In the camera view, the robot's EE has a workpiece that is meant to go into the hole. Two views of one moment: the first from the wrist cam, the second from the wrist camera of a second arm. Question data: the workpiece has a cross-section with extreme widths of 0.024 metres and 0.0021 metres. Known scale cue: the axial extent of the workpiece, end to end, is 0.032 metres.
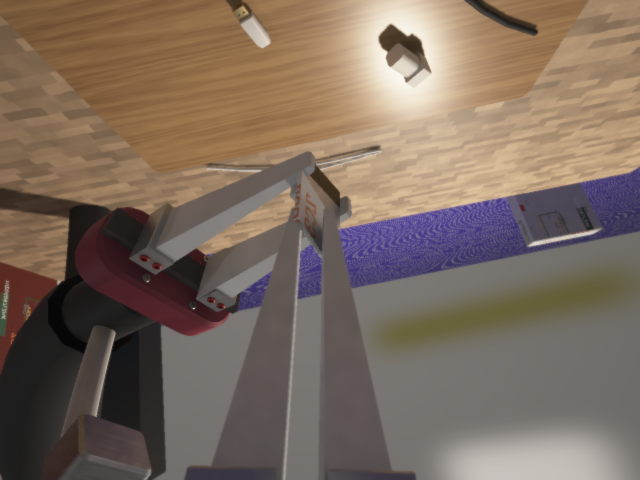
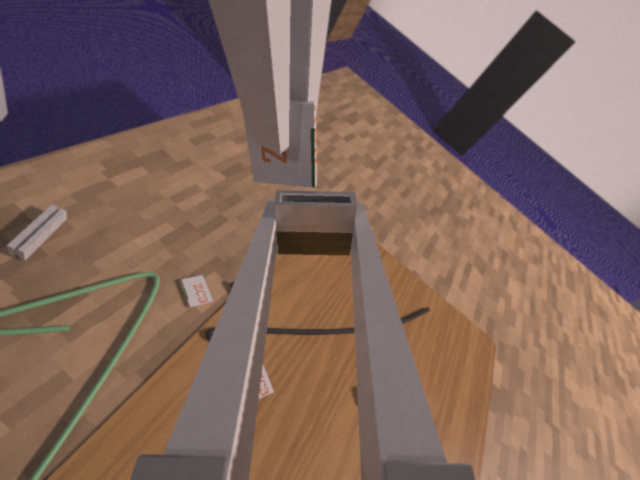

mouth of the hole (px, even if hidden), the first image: x=315, y=212
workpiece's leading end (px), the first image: x=312, y=191
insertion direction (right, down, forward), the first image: [0.03, -0.74, 0.68]
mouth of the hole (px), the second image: x=315, y=198
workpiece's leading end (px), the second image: x=285, y=183
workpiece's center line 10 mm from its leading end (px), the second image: x=283, y=160
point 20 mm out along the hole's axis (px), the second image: x=317, y=151
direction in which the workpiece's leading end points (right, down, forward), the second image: [0.00, 0.73, 0.69]
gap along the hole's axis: 0.8 mm
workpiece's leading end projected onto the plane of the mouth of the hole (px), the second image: x=285, y=185
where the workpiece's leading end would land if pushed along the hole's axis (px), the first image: x=312, y=190

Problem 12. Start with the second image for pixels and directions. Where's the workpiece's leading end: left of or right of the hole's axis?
left

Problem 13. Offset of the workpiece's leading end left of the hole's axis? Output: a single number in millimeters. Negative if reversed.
11.6

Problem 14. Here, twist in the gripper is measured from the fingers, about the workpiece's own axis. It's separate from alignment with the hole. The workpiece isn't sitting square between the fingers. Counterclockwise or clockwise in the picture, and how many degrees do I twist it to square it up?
Clockwise, 29.2°

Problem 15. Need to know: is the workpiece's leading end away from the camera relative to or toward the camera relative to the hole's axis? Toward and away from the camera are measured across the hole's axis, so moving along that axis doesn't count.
away

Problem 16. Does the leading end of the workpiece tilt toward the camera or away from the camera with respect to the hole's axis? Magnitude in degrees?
3.2 degrees toward

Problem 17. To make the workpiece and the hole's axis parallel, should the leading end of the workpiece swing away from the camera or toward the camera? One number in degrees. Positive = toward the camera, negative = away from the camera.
-3.2

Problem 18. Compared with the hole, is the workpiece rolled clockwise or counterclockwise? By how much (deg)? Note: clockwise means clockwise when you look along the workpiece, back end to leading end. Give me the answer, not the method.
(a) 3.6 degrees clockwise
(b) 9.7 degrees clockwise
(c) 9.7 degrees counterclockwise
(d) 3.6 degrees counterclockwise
b

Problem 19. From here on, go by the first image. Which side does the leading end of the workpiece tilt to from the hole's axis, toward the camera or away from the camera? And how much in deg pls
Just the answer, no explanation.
3.8 degrees away

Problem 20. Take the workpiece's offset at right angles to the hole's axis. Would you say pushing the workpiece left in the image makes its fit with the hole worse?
Yes

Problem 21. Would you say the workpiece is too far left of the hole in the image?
Yes
